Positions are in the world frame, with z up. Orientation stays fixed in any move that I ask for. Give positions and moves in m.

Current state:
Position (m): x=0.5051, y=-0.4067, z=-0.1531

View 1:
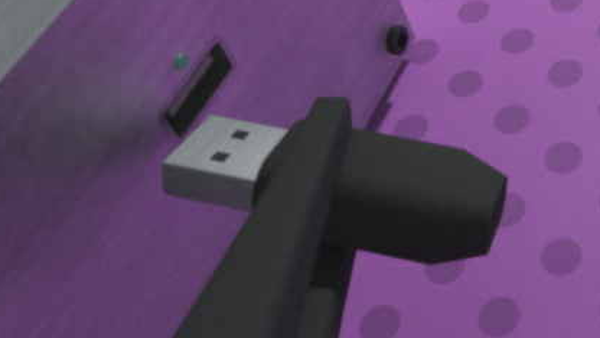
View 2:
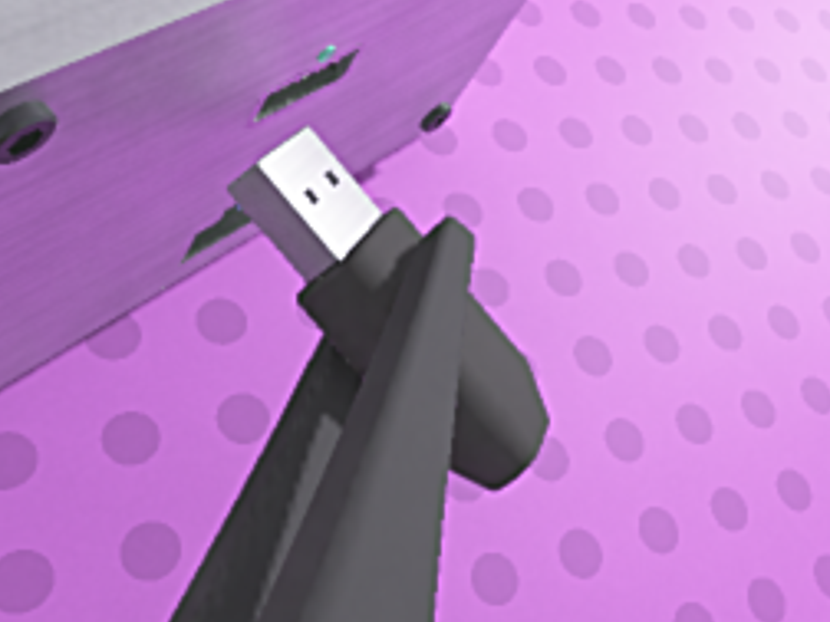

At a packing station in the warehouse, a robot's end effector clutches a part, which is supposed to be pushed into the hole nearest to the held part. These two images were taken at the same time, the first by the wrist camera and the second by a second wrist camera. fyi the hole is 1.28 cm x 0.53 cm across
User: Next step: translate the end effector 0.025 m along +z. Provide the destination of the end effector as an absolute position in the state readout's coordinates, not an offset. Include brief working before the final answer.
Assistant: Now at x=0.5051, y=-0.4067, z=-0.1531
Move by x=0.0000, y=0.0000, z=0.0250
x: 0.5051 + 0.0000 = 0.5051
y: -0.4067 + 0.0000 = -0.4067
z: -0.1531 + 0.0250 = -0.1281
Final answer: x=0.5051, y=-0.4067, z=-0.1281
